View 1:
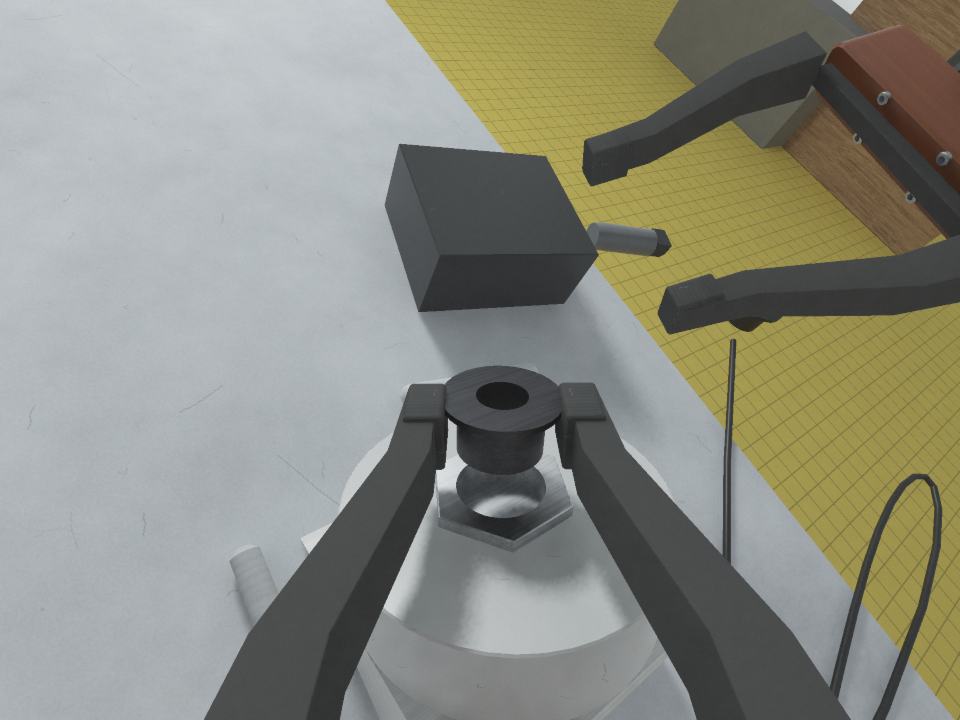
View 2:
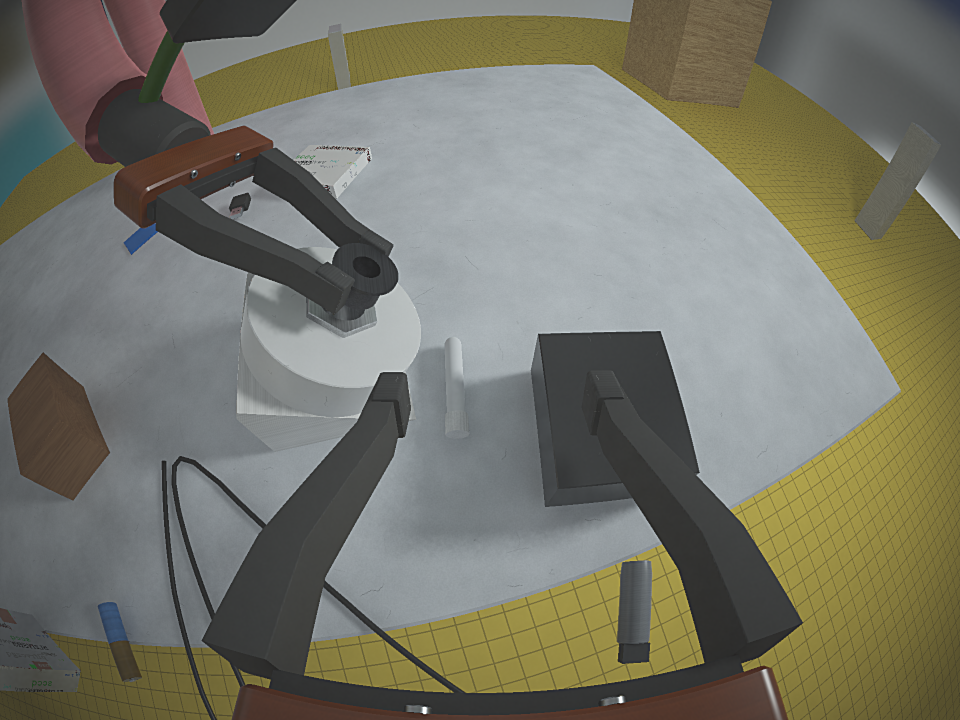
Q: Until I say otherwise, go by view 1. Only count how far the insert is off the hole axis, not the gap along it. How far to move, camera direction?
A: 4 mm toward the camera.
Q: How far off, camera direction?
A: 4 mm too far from the camera.
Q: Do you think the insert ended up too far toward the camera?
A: No
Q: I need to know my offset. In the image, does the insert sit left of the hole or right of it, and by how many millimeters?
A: Left of it, 1 mm
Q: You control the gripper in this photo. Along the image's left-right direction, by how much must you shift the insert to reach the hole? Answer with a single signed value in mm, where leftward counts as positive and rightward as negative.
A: -1 mm
